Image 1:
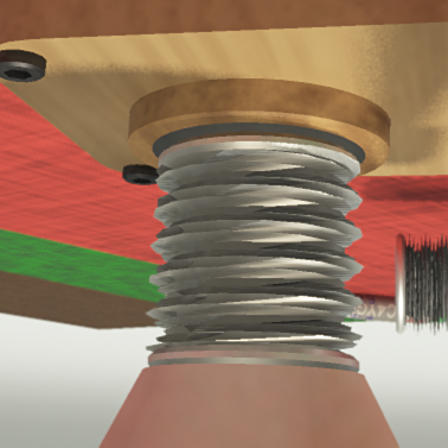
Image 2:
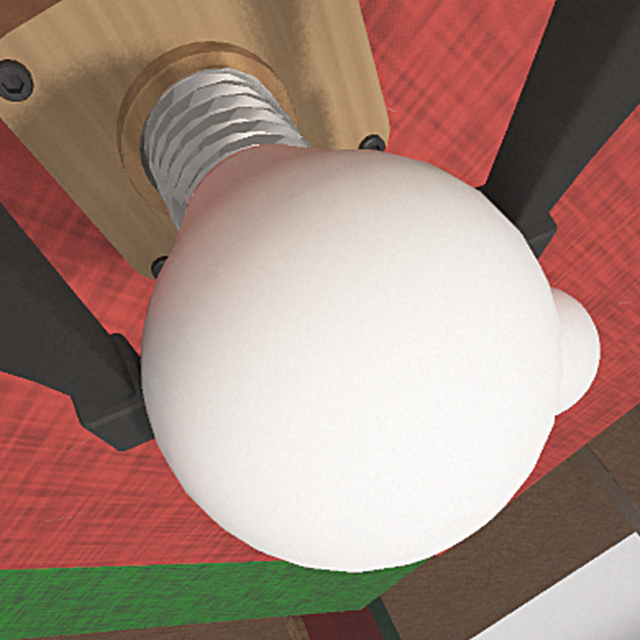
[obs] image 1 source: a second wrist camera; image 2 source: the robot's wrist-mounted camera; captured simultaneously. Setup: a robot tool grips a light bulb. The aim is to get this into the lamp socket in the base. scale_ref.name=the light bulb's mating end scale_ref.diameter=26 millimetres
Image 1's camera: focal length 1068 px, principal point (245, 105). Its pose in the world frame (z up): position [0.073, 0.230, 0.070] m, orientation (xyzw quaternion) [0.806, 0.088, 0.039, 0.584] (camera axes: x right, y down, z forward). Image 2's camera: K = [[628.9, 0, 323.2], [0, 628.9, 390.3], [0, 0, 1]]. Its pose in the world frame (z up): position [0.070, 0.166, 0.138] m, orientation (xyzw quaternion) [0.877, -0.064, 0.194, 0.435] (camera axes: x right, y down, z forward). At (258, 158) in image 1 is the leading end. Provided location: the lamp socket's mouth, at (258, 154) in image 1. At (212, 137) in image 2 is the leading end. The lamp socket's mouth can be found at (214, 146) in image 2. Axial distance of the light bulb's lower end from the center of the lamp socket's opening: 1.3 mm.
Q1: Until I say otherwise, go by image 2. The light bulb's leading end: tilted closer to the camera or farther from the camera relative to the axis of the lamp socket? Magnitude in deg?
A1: 0 degrees

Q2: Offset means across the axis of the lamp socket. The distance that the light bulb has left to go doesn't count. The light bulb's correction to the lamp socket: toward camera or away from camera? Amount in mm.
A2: Away from camera, 3 mm.

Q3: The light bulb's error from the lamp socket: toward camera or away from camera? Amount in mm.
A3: Toward camera, 3 mm.

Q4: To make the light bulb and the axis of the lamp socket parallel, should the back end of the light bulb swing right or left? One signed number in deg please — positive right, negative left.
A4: -1
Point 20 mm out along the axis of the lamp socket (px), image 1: (252, 313)
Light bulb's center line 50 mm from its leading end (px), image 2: (325, 324)
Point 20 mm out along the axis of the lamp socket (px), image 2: (250, 209)
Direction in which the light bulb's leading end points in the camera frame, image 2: [-0.41, -0.74, 0.54]
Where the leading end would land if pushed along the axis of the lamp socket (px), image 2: (210, 133)
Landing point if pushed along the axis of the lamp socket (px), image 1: (259, 148)
